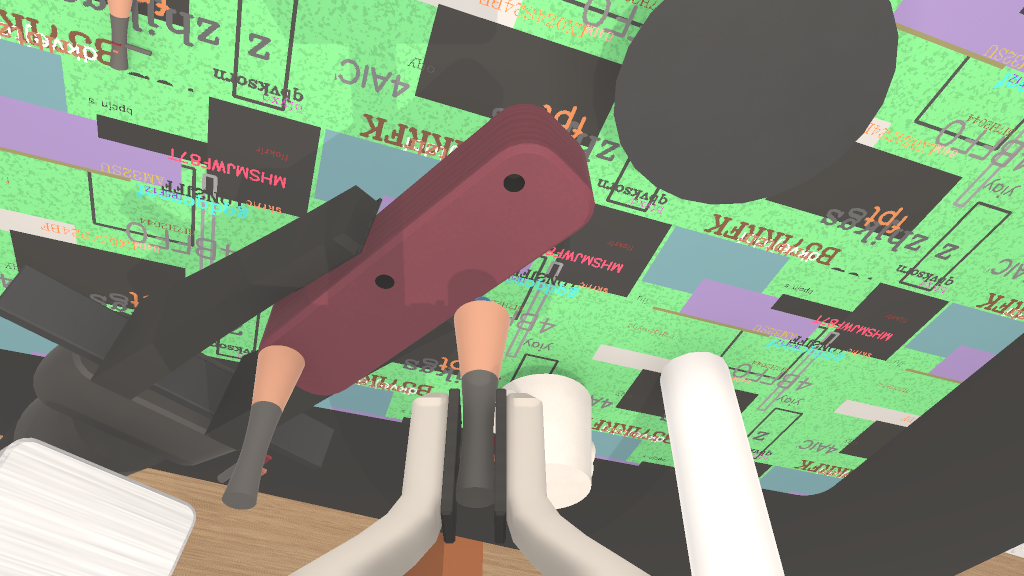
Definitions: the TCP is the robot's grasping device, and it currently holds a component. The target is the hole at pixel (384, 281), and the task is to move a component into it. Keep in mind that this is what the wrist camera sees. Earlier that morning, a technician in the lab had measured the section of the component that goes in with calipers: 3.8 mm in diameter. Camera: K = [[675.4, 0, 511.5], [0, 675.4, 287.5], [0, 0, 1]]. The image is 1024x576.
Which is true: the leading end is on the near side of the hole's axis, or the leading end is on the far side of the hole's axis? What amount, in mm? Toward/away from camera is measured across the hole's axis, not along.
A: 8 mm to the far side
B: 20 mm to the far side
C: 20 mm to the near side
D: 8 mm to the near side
D
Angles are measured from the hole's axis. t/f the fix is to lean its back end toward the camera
true
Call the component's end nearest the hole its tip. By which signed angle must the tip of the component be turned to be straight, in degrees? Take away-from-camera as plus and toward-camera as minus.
+3°
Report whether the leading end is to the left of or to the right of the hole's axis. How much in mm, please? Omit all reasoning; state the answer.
20 mm right
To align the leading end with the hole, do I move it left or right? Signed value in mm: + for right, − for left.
-20
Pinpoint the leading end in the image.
(482, 302)
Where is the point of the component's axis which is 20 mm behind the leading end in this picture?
(479, 387)
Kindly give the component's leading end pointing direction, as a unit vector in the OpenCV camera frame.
[-0.01, -0.71, 0.71]
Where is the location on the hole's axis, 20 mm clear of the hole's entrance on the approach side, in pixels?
(372, 354)
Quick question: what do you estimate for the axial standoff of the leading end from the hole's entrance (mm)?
11
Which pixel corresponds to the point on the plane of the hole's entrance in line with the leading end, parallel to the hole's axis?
(483, 263)
